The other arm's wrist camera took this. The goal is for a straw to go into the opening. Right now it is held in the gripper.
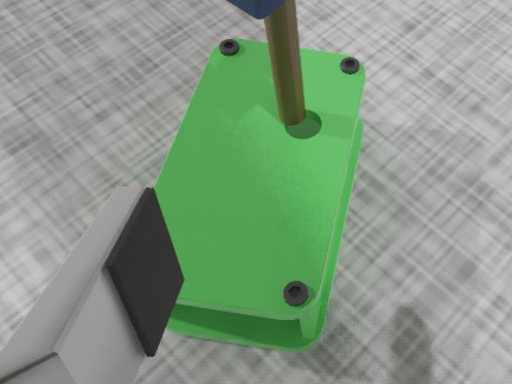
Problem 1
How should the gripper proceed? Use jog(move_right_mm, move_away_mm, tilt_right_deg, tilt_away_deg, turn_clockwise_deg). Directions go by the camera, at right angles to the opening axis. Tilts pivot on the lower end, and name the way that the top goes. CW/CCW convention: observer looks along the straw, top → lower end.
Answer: jog(2.8, -2.8, 0, 0, 0)

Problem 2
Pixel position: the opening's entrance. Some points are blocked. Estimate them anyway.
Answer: x=303, y=124

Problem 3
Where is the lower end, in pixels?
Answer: x=292, y=114

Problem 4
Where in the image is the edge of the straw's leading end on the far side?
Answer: x=291, y=104

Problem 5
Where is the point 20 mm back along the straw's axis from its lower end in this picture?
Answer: x=286, y=70

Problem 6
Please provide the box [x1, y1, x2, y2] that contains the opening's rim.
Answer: [284, 109, 321, 139]

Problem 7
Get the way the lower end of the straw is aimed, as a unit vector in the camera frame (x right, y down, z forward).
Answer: [-0.07, 0.55, 0.83]

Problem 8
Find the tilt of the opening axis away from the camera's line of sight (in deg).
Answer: 36°

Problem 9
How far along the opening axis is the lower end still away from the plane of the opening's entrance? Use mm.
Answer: 1.5 mm

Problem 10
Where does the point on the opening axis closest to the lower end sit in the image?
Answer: x=302, y=121

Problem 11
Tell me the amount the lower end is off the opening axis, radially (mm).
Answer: 4.0 mm
